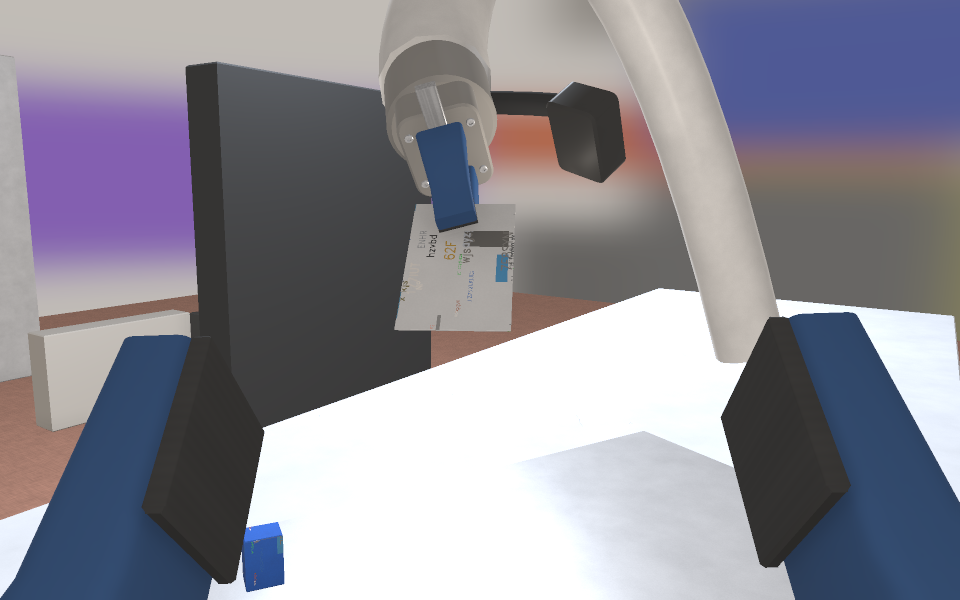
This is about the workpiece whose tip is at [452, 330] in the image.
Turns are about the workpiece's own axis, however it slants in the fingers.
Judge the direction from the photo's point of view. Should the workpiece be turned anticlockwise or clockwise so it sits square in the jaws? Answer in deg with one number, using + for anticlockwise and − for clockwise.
+10

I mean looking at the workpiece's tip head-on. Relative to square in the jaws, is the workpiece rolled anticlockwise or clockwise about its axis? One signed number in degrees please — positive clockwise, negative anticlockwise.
+10

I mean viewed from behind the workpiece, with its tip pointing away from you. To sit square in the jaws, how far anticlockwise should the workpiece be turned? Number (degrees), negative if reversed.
-10

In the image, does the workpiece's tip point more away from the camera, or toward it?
toward
